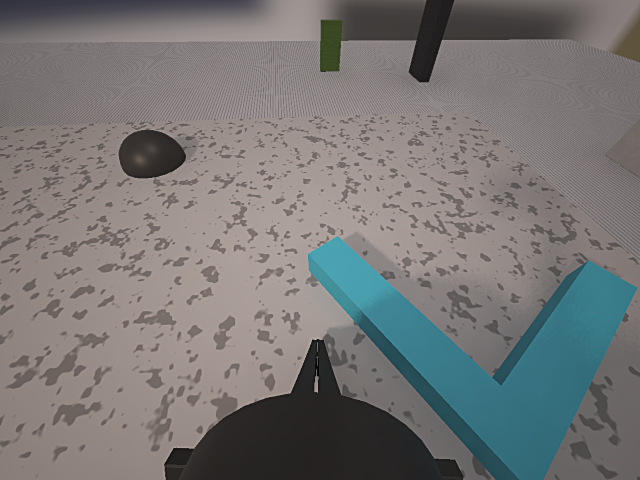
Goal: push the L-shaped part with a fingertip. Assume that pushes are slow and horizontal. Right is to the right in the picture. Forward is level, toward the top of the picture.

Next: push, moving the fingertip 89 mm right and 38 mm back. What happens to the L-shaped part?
It slides, and turns counterclockwise by about 5° (seen from above).

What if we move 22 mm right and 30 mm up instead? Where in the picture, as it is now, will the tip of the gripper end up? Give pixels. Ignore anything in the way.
(361, 329)

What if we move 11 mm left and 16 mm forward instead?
(301, 321)

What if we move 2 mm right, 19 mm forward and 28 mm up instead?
(321, 296)

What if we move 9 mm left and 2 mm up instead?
(302, 346)
